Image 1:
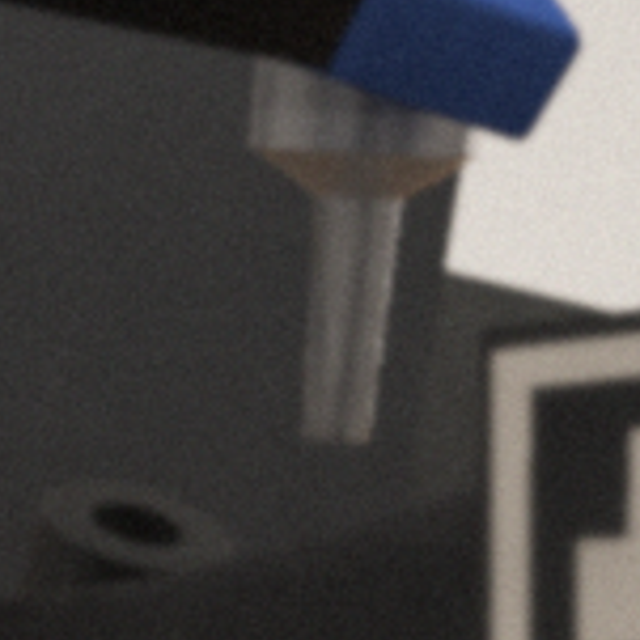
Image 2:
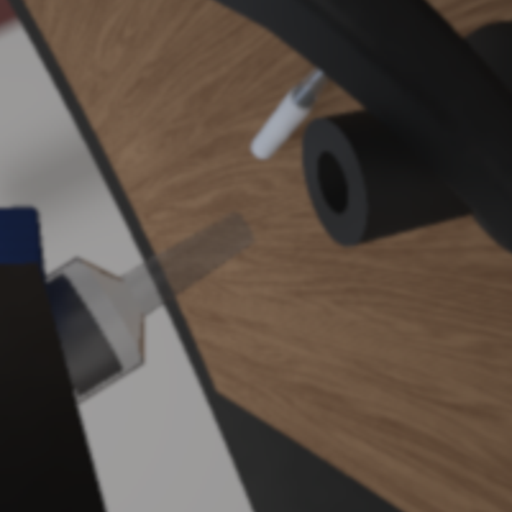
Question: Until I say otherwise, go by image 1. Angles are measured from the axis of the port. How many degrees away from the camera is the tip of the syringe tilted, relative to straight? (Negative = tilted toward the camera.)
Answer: -10.5°
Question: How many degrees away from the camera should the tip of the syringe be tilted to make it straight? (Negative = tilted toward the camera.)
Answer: 10.5°
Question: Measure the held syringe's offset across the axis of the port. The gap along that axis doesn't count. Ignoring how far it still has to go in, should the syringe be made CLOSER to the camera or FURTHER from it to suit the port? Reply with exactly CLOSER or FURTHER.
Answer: CLOSER
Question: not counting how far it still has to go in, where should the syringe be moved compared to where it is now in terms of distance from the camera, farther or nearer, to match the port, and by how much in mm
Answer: nearer, 16.8 mm
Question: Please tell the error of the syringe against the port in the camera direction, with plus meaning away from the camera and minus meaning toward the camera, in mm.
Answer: +16.8 mm
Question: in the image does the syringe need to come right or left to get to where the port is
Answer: left
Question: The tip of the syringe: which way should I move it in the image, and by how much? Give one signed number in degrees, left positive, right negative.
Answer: 12.3°
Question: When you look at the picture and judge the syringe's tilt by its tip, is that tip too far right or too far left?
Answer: The tip is too far right.
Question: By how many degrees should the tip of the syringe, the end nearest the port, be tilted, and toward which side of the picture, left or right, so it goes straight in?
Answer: 12.3° to the left
